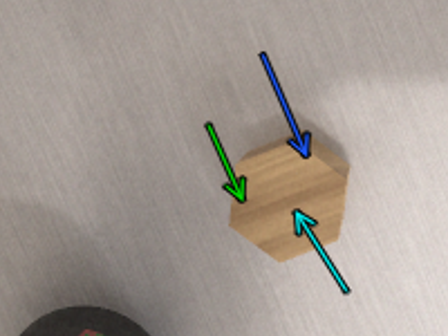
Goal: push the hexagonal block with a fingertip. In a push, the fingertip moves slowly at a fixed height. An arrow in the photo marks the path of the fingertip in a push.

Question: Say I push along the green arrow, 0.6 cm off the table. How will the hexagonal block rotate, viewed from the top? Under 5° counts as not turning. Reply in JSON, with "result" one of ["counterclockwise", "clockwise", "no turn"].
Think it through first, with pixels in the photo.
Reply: The push goes from (208, 125) to (241, 198).
In the photo, it goes mostly down.
The center of mass is at (291, 194).
The push's line passes left of the center of mass.
Pushing down, left of the center of mass, turns it counterclockwise.
Answer: {"result": "counterclockwise"}
